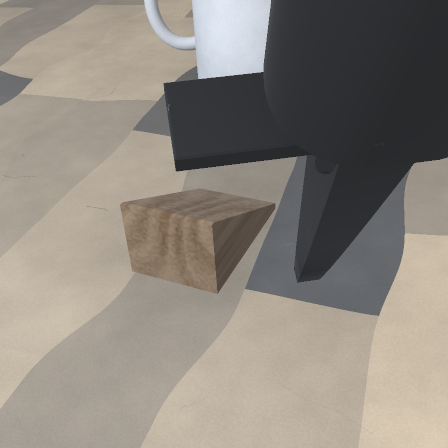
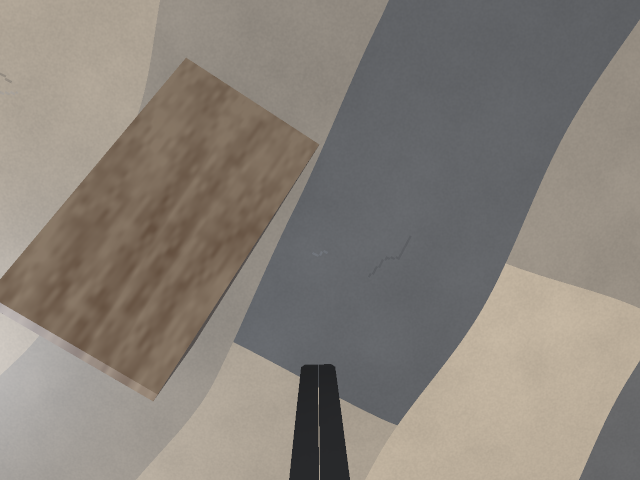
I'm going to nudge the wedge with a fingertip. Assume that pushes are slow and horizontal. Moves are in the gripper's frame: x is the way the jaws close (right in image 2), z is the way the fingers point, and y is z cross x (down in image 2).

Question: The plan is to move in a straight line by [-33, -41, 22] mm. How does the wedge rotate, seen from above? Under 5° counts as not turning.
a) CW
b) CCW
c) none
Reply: b
